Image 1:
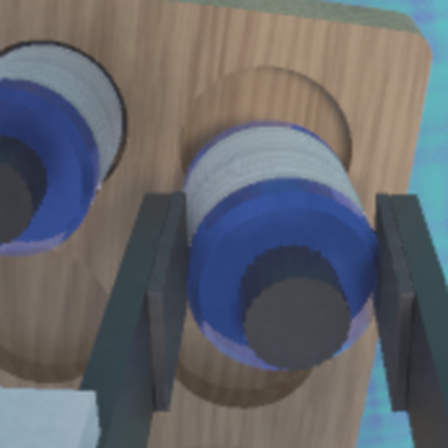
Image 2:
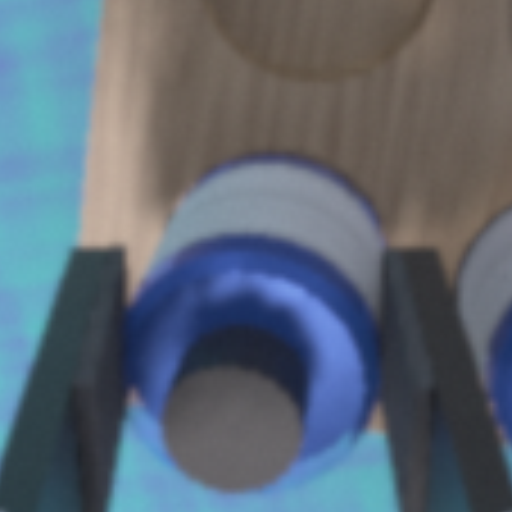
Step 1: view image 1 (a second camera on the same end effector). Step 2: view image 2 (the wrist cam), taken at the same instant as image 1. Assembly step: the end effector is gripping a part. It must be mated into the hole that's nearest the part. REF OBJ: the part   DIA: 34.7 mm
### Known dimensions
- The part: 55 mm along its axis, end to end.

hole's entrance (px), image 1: [265, 150]
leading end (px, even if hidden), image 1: [264, 195]
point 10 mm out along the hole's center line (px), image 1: [264, 166]
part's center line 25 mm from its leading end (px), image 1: [277, 246]
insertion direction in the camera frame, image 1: [-0.02, -0.38, 0.93]
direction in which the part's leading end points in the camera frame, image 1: [-0.14, -0.38, 0.92]
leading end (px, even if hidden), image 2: [276, 258]
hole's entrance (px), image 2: [274, 259]
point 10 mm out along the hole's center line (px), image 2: [275, 283]
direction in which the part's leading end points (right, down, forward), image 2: [0.09, -0.37, 0.92]
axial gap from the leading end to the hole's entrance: 12.9 mm
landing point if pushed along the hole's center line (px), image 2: [275, 228]
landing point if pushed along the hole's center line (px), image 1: [265, 173]
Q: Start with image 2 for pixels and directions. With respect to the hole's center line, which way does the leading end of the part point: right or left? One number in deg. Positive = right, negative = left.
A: 7
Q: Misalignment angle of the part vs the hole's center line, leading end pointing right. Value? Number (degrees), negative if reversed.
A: 7
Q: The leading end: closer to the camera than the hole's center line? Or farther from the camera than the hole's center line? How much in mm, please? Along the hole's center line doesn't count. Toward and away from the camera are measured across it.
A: 5.6 mm closer
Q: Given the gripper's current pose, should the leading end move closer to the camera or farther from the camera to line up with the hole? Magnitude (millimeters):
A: 5.6 mm farther
